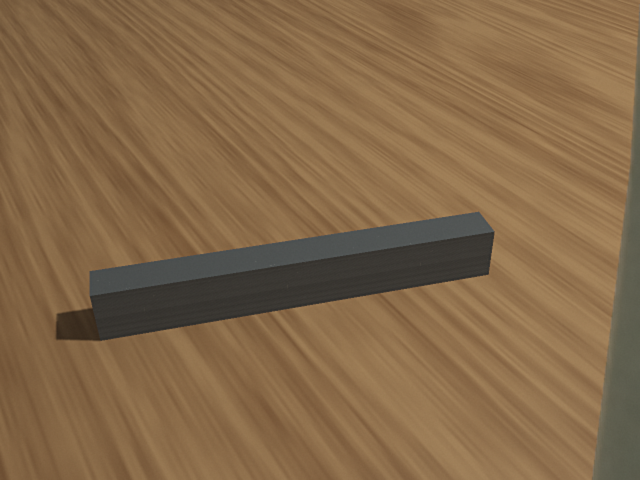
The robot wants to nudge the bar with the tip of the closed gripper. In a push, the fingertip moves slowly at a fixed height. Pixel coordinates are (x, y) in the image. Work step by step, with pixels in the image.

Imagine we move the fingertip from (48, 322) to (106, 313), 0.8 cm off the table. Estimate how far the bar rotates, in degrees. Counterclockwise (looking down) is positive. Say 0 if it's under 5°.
Center of mass: (299, 273)
The line of the push goes through the center of mass.
That leaves almost no lever to turn it.
Answer: 0
